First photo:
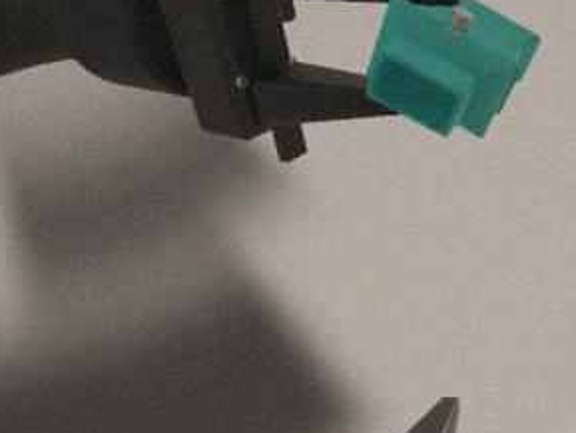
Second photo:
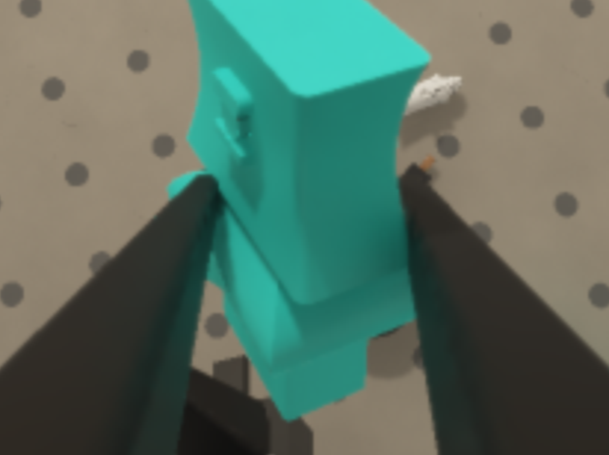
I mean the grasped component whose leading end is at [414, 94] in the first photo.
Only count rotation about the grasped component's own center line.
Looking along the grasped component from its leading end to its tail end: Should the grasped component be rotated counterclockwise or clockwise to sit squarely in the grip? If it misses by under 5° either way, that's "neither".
counterclockwise
